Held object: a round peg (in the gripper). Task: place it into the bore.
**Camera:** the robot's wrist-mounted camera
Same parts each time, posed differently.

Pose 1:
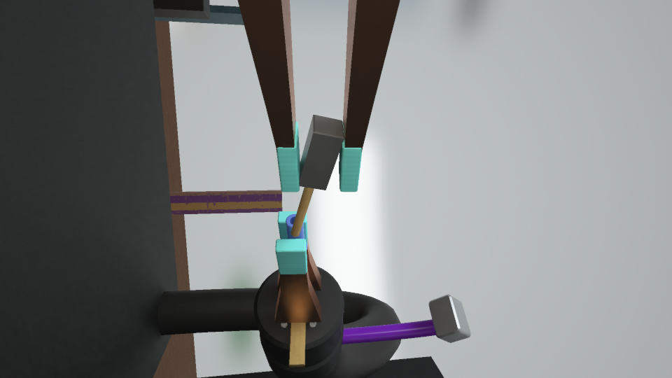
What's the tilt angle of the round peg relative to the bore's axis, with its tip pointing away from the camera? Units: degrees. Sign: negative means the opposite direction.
-4.6
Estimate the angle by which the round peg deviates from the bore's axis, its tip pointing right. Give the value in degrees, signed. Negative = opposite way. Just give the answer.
-14.3
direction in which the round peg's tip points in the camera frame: [-0.27, 0.69, 0.68]

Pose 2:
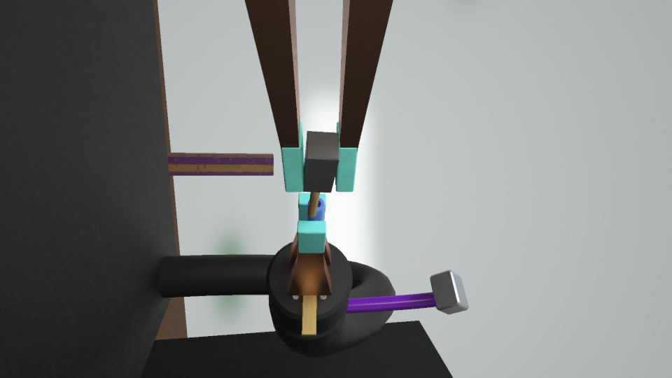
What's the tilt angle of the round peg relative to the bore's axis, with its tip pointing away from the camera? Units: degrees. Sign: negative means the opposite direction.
8.1
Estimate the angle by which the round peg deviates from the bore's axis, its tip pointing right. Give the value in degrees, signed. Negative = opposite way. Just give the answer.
-2.8
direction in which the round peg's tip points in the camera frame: [-0.12, 0.42, 0.90]

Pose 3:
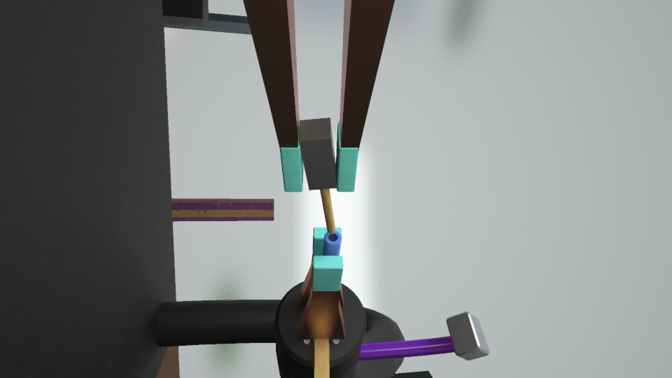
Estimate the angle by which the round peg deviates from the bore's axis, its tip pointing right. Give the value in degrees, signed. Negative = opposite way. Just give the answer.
8.7
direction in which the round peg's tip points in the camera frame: [0.08, 0.64, 0.76]

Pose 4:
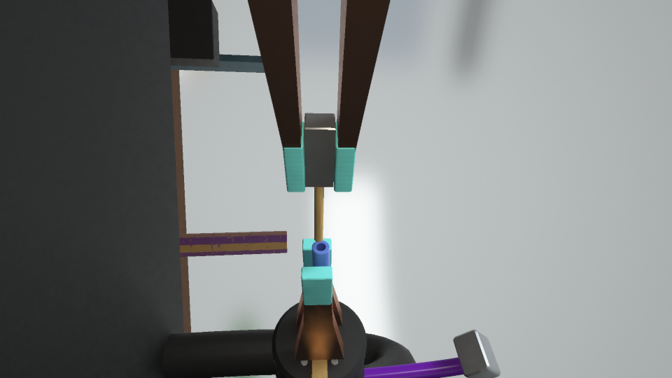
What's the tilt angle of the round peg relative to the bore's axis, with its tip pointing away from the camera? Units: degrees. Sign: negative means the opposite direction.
-4.5
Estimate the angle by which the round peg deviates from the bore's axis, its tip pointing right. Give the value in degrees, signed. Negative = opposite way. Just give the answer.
-1.4
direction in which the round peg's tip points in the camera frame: [-0.04, 0.76, 0.65]

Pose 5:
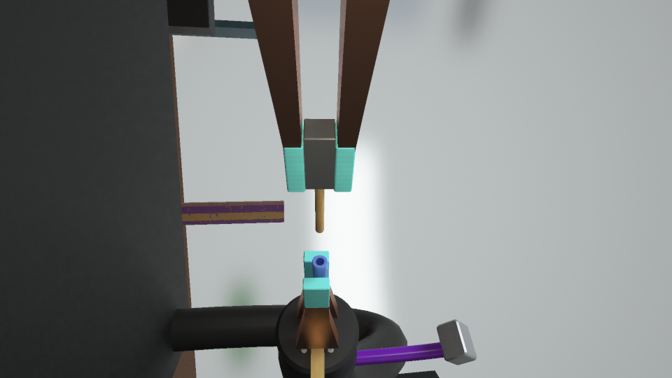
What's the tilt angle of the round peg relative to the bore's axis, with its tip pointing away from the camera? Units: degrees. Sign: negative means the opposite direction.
0.0
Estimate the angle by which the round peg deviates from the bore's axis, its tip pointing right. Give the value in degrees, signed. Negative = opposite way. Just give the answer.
0.0
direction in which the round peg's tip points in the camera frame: [-0.03, 0.64, 0.77]

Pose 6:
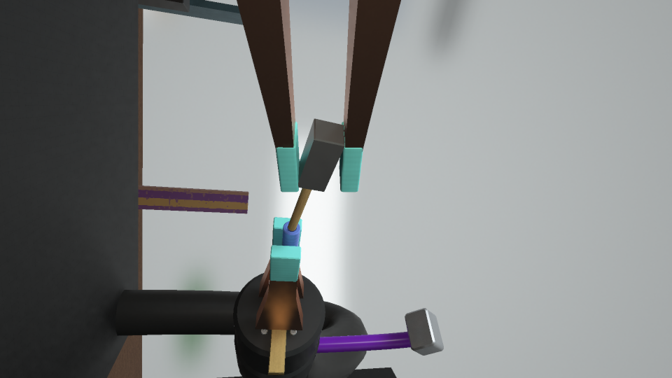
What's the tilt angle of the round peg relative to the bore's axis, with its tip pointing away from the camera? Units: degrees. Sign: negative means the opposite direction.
0.1
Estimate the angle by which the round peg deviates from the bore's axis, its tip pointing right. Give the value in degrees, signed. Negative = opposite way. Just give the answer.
-8.8
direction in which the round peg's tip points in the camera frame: [-0.30, 0.61, 0.74]

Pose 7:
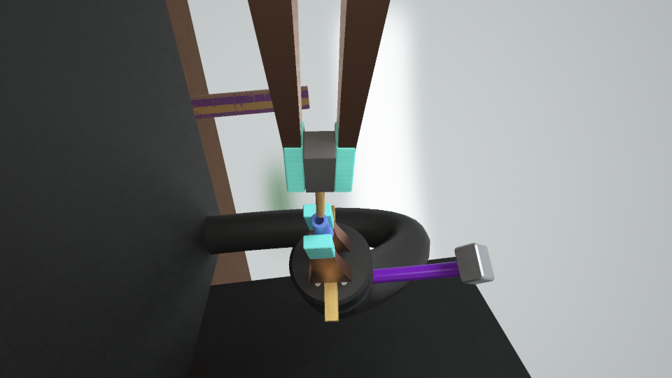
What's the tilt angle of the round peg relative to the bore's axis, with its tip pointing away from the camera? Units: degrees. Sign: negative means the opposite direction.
-1.8
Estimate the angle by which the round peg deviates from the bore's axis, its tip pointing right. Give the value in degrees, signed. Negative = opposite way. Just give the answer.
-6.2
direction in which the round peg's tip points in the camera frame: [-0.03, 0.43, 0.90]

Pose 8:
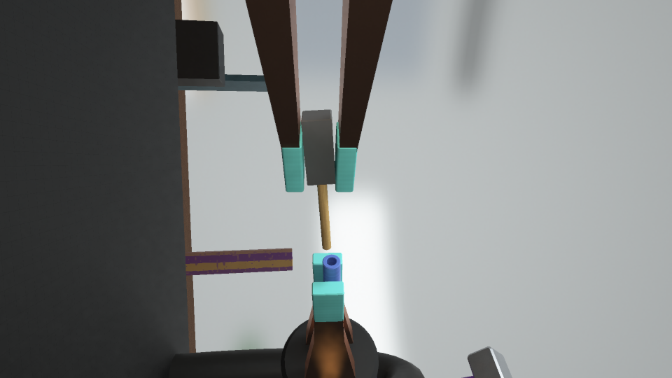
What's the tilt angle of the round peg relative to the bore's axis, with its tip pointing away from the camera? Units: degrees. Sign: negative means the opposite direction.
-11.6
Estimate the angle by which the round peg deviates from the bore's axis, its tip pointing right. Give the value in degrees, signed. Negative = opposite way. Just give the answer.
2.4
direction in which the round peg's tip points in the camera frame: [0.05, 0.86, 0.52]
